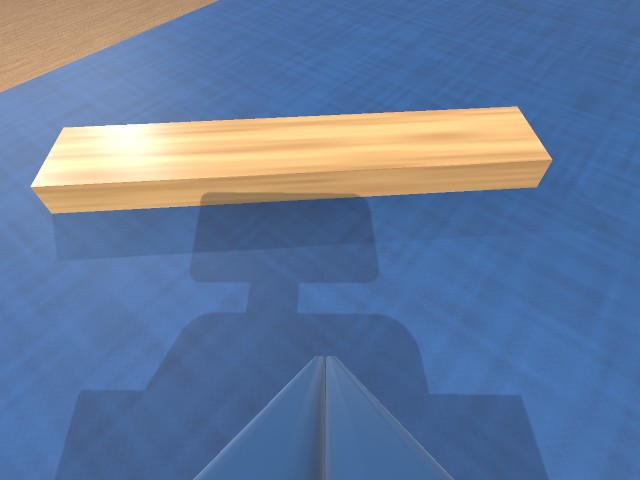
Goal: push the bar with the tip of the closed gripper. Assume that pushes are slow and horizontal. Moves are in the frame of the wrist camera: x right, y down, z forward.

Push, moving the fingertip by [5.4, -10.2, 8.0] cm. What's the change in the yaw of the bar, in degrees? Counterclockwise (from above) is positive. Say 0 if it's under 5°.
29
